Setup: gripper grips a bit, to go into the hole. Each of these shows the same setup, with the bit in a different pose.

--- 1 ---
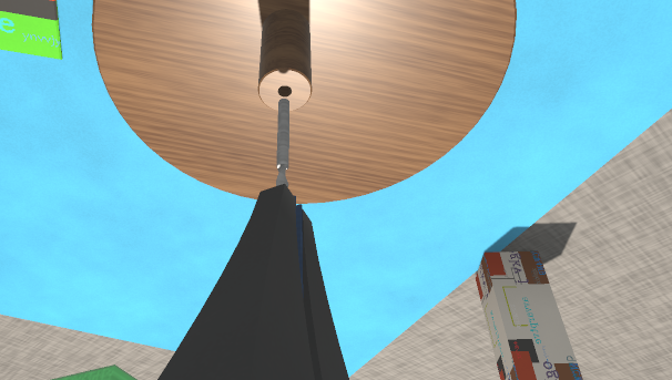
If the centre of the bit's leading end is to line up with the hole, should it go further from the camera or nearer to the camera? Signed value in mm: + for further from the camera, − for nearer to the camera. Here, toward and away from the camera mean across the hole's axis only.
3
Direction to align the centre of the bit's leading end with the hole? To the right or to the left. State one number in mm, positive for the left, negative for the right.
0
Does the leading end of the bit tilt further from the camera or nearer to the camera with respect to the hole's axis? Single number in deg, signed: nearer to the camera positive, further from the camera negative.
0
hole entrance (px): [284, 91]
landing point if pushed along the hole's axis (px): [284, 81]
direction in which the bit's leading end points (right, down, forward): [0.02, -0.74, 0.67]

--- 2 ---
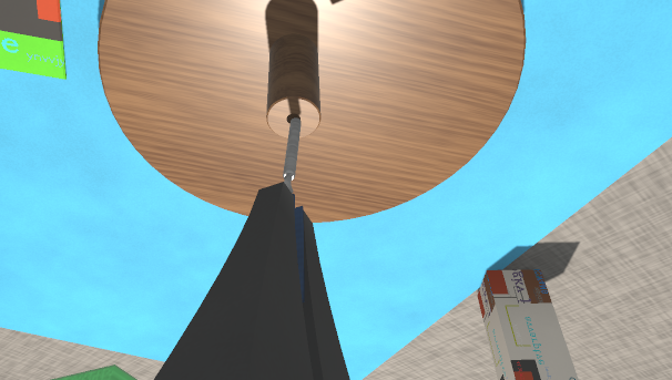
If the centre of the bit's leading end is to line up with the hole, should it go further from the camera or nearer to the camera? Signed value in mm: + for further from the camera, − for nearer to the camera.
1
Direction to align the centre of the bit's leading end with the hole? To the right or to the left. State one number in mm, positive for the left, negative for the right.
1
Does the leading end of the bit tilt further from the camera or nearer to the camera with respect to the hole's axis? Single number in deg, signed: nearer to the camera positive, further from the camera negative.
-8
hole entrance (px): [293, 119]
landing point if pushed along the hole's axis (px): [295, 116]
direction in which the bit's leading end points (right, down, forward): [0.09, -0.64, 0.76]
